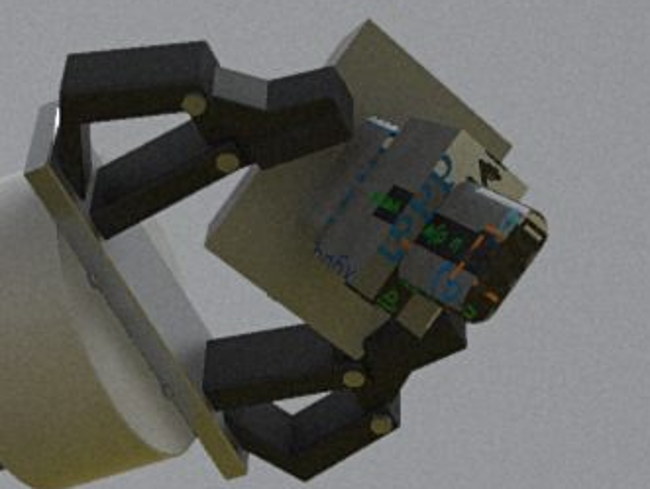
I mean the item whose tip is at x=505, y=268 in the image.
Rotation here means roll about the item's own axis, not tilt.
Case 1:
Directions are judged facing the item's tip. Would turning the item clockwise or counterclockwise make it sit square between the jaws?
clockwise
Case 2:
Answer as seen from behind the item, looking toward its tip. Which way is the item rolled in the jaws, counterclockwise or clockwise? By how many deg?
clockwise, 18.2°
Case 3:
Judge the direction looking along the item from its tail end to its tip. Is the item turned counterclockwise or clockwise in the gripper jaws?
clockwise
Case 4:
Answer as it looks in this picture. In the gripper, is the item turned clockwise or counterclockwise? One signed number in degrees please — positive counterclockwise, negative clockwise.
18.2
